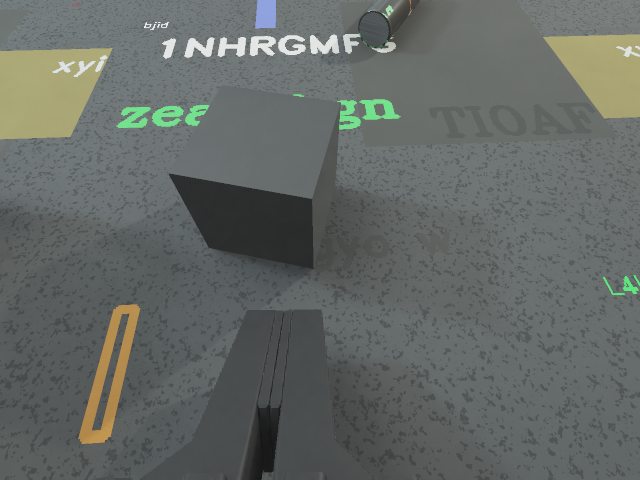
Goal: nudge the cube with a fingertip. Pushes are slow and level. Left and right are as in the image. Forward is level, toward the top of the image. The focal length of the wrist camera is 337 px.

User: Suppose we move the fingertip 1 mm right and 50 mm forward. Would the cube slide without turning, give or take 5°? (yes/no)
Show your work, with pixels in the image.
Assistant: The push goes from (285, 337) to (295, 207).
In the image, it goes mostly up.
The center of mass is at (269, 180). Projected to the push's height, it's at (272, 198).
The push's line passes right of the center of mass.
Pushing up, right of the center of mass, turns it counterclockwise.
Answer: no
